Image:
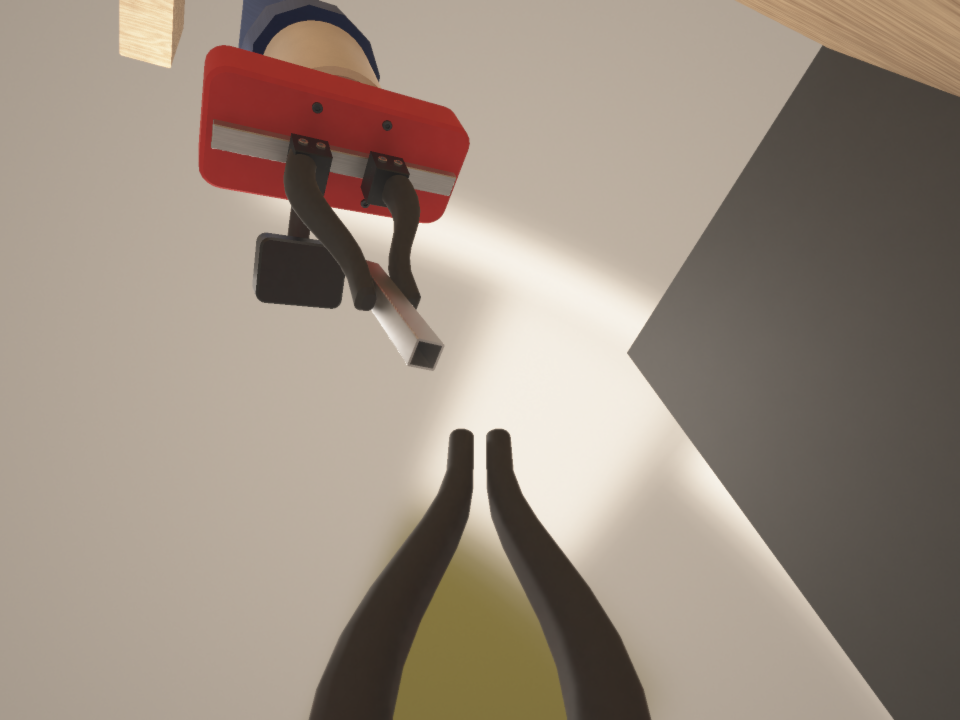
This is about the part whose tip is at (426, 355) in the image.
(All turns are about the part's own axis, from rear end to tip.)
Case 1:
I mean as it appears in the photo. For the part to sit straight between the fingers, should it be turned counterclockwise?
Yes
